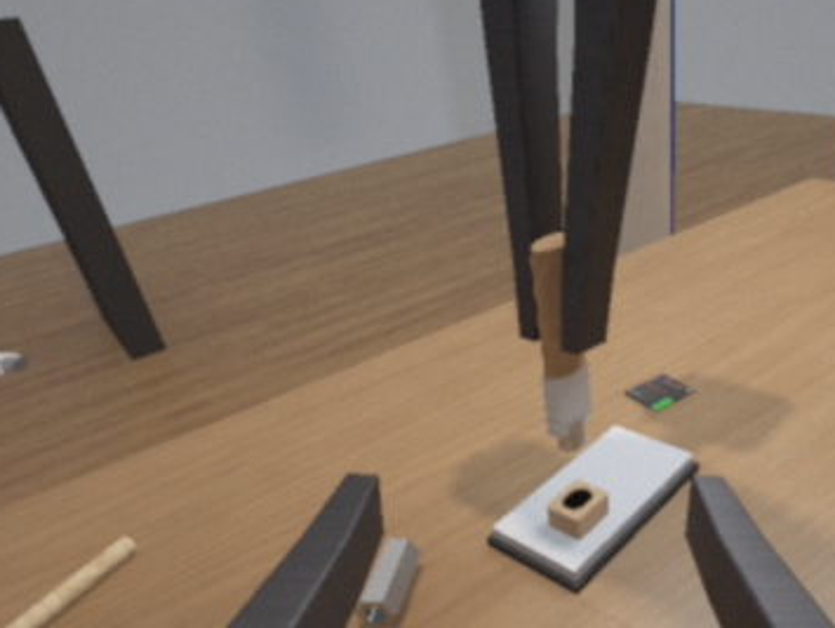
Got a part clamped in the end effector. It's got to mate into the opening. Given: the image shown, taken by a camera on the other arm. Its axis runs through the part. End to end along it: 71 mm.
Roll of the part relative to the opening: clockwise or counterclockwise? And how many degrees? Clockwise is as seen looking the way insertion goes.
Hard to tell from this view: somewhere between 24° clockwise and 3° counterclockwise. A closer look or another angle would help.
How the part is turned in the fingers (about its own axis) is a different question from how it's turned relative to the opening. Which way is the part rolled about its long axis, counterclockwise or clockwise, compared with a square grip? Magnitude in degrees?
Unclear from this view: somewhere between 11° clockwise and 16° counterclockwise. A closer look or another angle would help.
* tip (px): (572, 444)
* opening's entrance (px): (577, 498)
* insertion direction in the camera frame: [0.09, 0.83, 0.54]
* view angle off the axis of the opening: 50°
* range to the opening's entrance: 24.8 cm
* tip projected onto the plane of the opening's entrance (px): (577, 498)
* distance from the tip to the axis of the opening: 0.1 mm
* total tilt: 0°
